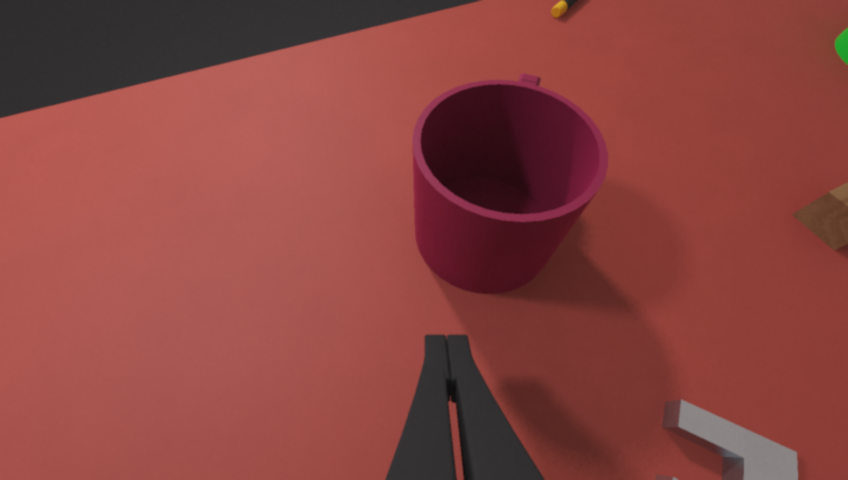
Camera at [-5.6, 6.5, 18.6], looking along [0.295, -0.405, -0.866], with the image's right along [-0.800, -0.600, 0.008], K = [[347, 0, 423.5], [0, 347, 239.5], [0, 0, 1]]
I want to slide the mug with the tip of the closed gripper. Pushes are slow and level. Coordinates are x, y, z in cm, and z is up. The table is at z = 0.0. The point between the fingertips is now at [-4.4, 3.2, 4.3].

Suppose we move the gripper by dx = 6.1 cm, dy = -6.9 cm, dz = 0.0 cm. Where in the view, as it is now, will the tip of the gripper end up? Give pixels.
[426, 172]

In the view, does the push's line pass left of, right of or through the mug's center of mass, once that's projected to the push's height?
Left of it

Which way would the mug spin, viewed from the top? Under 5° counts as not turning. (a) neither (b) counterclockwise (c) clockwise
c

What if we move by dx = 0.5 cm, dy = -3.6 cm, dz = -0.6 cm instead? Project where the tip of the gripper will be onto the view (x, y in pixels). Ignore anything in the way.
[479, 279]

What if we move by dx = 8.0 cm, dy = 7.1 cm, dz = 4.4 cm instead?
[77, 338]

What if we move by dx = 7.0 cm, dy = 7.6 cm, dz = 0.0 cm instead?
[177, 396]

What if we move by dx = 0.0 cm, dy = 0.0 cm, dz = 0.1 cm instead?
[446, 344]

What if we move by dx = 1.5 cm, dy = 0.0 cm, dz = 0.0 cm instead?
[416, 322]
